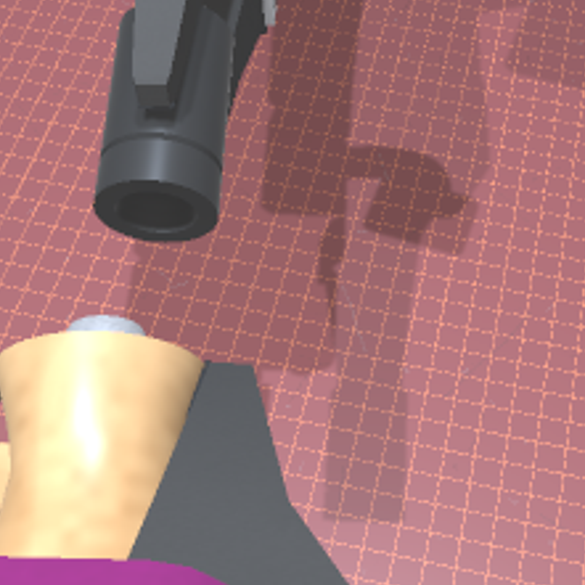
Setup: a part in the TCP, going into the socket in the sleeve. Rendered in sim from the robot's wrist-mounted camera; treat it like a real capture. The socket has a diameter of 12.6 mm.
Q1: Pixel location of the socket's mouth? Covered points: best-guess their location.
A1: (156, 212)
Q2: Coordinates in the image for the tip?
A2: (106, 331)
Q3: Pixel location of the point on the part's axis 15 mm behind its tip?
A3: (98, 440)
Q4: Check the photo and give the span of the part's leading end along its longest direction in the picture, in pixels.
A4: 75
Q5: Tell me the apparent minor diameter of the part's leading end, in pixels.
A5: 31
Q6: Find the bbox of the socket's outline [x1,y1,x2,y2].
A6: [115, 191, 196, 232]
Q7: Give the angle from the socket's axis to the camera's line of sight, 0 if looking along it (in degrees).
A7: 60
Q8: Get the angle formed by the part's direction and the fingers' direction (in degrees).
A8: 46
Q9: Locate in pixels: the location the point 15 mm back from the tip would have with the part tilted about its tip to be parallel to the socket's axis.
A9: (92, 441)
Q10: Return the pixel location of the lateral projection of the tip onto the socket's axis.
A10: (136, 381)
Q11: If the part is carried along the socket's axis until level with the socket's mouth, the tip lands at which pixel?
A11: (130, 150)
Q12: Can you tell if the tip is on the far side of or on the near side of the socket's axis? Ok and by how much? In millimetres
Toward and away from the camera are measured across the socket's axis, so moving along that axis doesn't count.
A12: 16.7 mm to the near side
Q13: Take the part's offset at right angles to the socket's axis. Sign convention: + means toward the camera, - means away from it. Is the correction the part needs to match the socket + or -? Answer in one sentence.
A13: The correction is -.
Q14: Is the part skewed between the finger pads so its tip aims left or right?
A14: Left
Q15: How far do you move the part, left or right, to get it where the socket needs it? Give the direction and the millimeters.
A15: 4.9 mm right
